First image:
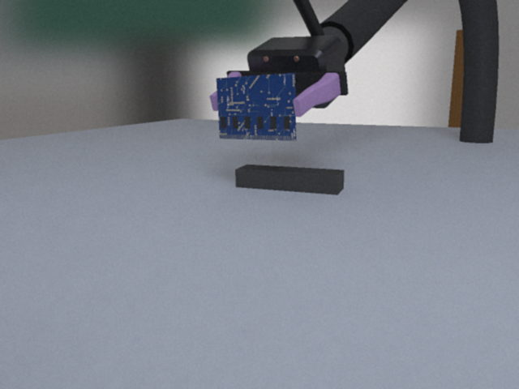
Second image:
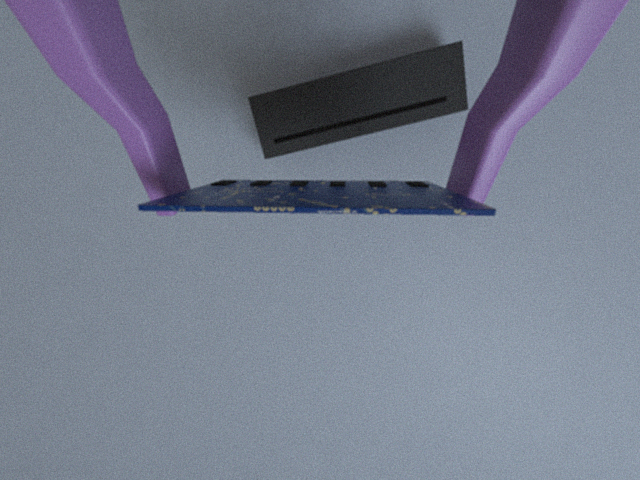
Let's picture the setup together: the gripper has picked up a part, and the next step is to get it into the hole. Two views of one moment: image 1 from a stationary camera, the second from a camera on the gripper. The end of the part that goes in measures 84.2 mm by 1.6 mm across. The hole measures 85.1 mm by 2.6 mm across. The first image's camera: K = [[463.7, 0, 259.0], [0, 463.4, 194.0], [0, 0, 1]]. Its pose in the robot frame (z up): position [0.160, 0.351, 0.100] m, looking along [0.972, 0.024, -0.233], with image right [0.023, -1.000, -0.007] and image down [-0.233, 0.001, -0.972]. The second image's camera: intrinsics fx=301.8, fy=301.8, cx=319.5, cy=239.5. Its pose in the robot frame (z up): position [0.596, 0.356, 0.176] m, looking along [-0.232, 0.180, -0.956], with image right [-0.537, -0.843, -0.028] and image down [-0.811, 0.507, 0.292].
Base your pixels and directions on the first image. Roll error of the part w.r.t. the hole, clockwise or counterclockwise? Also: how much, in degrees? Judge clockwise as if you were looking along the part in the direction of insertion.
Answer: clockwise, 13°
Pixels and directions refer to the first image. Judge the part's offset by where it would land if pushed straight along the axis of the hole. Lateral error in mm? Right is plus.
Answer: -27.7 mm
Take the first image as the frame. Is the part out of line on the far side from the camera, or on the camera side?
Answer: On the camera side, 13.6 mm.
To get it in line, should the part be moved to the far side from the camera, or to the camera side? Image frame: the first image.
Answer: To the far side from the camera, 13.6 mm.
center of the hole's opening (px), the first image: [285, 170]
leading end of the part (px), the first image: [256, 139]
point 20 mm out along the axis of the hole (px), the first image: [285, 149]
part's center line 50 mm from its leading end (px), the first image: [253, 83]
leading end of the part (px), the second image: [323, 182]
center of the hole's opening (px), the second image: [357, 120]
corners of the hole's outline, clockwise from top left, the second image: [275, 138], [443, 95], [444, 101], [276, 143]
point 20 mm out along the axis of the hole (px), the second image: [362, 116]
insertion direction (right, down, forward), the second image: [0.03, -0.29, 0.96]
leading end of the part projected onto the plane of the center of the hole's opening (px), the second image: [324, 175]
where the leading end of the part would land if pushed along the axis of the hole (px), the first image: [256, 173]
